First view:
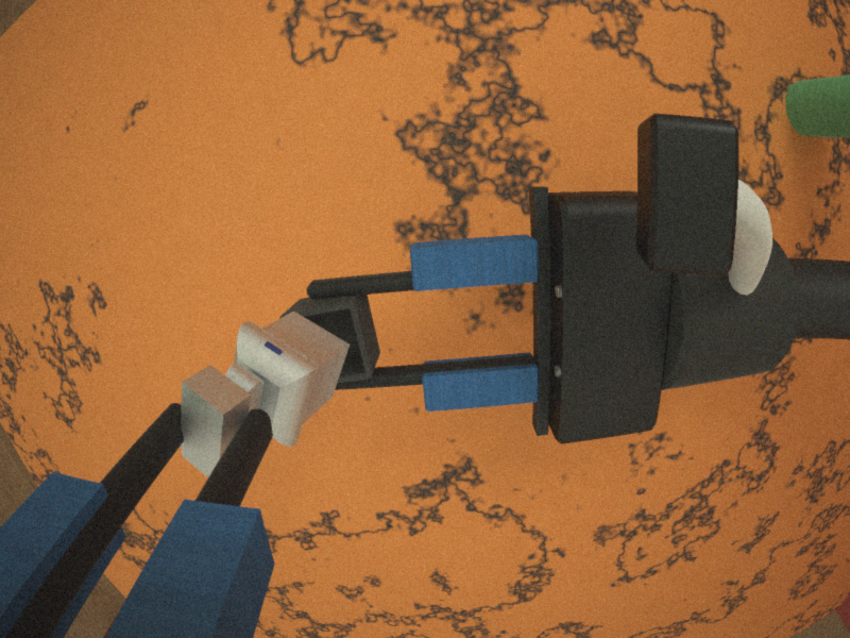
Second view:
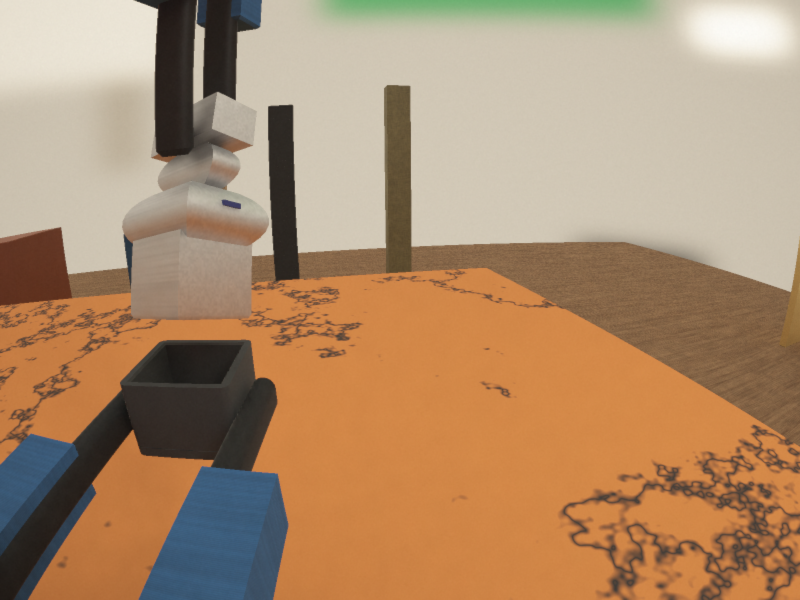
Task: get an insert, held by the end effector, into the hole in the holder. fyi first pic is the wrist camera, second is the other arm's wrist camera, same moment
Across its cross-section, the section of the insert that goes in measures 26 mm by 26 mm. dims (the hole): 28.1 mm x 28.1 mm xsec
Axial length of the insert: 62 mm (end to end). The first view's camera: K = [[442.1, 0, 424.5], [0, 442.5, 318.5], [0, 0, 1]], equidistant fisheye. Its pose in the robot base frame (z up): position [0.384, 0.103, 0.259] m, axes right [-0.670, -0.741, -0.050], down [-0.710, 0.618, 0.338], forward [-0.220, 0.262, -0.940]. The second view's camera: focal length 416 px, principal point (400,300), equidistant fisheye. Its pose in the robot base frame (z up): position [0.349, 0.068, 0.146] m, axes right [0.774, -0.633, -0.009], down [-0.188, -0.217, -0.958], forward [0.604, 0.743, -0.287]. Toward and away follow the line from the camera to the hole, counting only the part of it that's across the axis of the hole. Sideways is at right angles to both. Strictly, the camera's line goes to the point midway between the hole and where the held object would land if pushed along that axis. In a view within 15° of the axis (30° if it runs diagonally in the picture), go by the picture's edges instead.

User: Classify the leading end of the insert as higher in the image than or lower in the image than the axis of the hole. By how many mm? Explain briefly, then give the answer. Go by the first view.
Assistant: Tip at (314,354), hole at (325,347)
Gap along the axis ≈ 13.3 mm
Pushed straight in, it lands at (323,341)
Its miss has a component of 5.8 px toward the top of the picture
Scale that way ≈ 2.26 px/mm
Offset = 5.8 / 2.26 = 2.6 mm
So: 2.6 mm higher
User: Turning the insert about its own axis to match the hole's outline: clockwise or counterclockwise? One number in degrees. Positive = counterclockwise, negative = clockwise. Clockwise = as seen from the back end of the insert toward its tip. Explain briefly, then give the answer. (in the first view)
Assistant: Across its tip, its midline runs from (289,338) to (340,370)
Matched to the hole, that would run from (290,354) to (341,353)
So it's rolled about 33° clockwise
So: +33
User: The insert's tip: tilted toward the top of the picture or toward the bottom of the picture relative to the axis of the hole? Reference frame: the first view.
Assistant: Up
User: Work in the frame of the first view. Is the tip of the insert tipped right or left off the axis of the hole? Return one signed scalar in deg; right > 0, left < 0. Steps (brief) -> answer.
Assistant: Tip at (314,354)
50 mm back along its center line: (226,417)
If it were straight, that would be at (266,421)
The difference has a component of 45.0 px left
At about 2.99 px/mm, that's 45.0 / 2.99 = 15.1 mm
Its back end leans asin(15.1 / 50) = 18° that way, so its tip points right
So: +18
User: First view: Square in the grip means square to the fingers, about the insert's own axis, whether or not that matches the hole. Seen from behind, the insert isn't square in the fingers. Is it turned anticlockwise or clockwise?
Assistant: clockwise
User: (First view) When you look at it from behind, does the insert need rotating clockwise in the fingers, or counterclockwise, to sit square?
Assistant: counterclockwise
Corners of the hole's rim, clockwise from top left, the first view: (285,320), (349,309), (365,373), (303,381)
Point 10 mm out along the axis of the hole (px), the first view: (318,356)
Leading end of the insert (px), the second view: (189,318)
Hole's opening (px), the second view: (188,360)
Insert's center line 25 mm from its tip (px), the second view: (191,232)
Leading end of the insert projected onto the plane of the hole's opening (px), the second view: (196,361)
